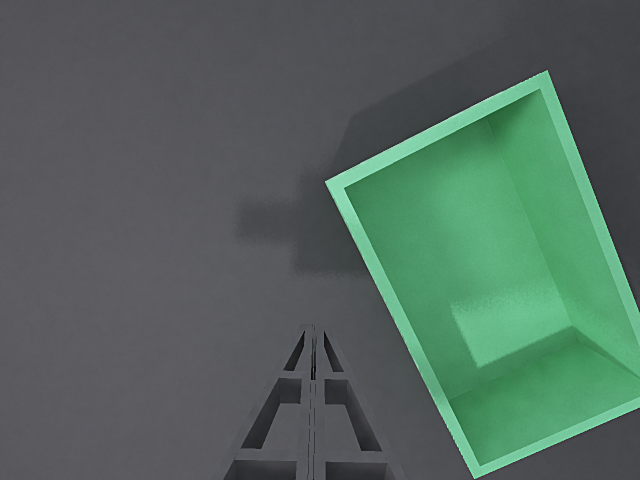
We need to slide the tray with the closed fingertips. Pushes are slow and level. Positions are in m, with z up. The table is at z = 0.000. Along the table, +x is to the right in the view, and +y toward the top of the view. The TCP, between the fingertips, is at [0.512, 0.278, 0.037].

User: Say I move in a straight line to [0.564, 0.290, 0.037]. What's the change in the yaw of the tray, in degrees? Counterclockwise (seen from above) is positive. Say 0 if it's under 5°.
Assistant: 0

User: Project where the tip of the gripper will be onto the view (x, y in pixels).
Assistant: [457, 298]

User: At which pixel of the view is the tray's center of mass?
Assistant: [474, 273]

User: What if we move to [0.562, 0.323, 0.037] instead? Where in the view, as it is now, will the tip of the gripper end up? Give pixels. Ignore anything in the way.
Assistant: [459, 207]
